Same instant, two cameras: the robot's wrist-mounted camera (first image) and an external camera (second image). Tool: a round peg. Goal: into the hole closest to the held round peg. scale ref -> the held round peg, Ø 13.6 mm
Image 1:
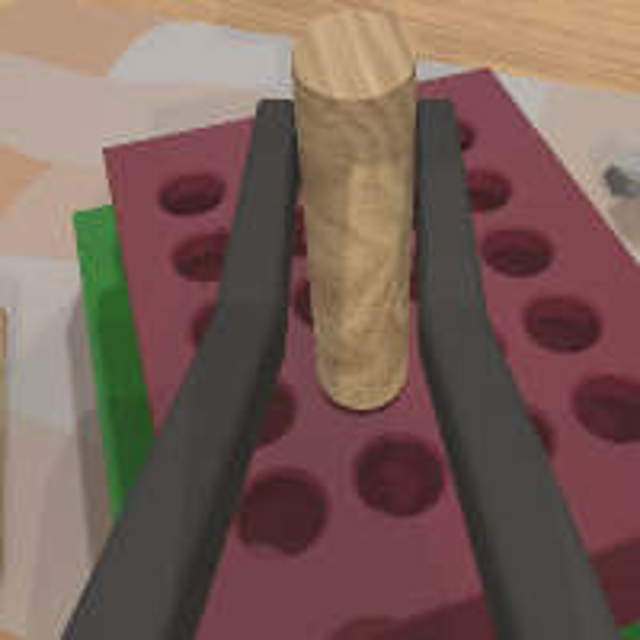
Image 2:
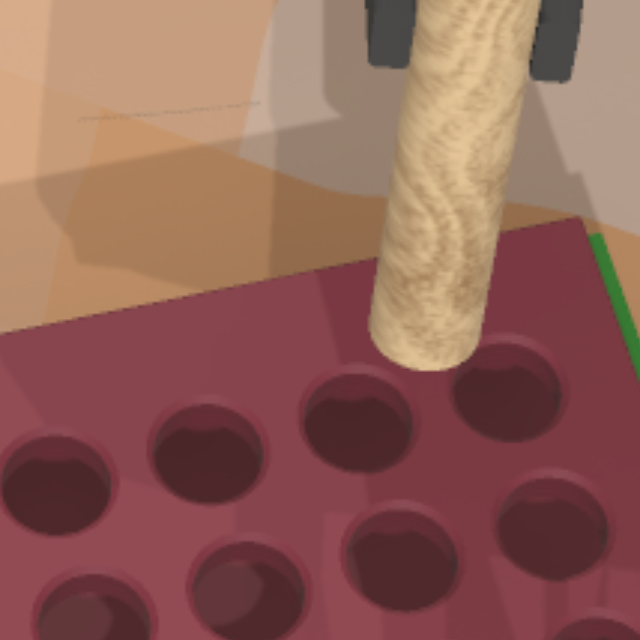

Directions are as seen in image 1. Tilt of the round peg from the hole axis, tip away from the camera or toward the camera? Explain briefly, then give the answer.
Tip at x=362, y=365
50 mm back along its center line: x=356, y=155
If it were straight, that would be at x=354, y=97
The difference has a component of 50.7 px toward the camera
At about 5.06 px/mm, that's 50.7 / 5.06 = 10.0 mm
Its rear end leans asin(10.0 / 50) = 12° that way, so its tip points away from the camera
Answer: away
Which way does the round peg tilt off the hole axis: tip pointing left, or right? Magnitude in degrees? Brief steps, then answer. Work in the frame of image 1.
Tip at x=362, y=365
50 mm back along its center line: x=356, y=155
If it were straight, that would be at x=354, y=97
The difference has a component of 2.5 px right
At about 8.17 px/mm, that's 2.5 / 8.17 = 0.3 mm
Its rear end leans asin(0.3 / 50) = 0° that way
Answer: 0°
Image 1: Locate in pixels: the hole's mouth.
x=399, y=473
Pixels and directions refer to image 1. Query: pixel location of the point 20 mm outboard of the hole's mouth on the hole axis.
x=399, y=392
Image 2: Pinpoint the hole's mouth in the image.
x=359, y=418
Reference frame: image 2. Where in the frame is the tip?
x=424, y=327
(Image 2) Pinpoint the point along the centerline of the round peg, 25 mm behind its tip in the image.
x=447, y=191
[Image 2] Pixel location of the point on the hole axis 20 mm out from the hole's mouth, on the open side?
x=374, y=345
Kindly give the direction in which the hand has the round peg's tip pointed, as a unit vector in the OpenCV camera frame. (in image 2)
[-0.04, 0.66, 0.75]
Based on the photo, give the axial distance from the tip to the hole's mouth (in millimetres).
25.9
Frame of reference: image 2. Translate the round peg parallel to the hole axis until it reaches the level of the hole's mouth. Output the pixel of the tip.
x=402, y=423
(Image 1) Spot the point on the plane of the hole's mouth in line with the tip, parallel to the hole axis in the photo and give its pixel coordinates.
x=365, y=472
